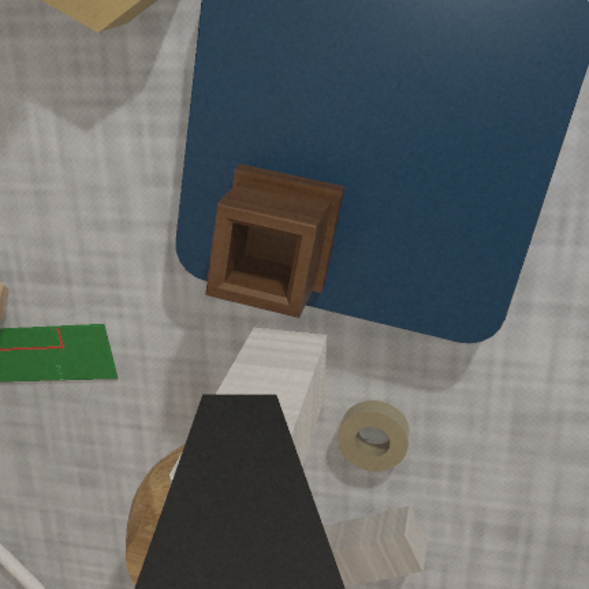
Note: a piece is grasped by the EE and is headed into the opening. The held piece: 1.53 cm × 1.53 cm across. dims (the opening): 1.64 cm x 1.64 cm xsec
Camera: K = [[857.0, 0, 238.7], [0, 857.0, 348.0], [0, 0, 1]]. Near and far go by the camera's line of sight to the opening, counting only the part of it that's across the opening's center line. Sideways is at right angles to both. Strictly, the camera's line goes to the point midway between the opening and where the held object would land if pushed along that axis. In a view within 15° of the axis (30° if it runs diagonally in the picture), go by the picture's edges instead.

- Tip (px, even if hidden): (289, 363)
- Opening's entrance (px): (258, 262)
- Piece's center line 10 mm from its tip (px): (280, 383)
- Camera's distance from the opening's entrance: 21.4 cm
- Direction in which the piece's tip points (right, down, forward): [0.23, -0.39, 0.89]
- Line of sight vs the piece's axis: 26°
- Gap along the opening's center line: 3.74 cm
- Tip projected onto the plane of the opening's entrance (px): (321, 293)
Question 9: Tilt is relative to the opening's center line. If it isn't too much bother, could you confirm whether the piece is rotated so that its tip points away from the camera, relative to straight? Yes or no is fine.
Yes
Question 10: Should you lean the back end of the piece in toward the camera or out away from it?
away
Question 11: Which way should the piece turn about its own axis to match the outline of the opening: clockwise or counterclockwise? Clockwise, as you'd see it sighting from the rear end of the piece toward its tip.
Clockwise
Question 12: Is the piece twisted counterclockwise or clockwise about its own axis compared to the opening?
Counterclockwise
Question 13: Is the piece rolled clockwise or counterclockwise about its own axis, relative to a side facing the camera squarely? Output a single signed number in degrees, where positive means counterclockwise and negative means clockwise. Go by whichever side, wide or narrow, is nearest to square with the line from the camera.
19
